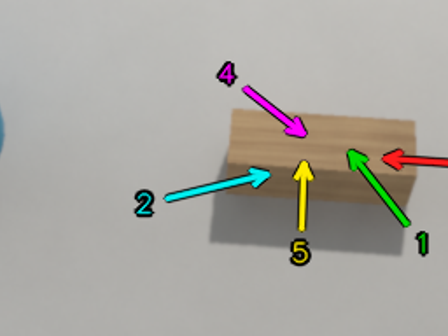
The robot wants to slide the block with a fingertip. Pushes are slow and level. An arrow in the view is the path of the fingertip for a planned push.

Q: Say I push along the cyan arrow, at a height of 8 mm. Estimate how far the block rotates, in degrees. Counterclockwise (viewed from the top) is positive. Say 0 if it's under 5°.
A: 0
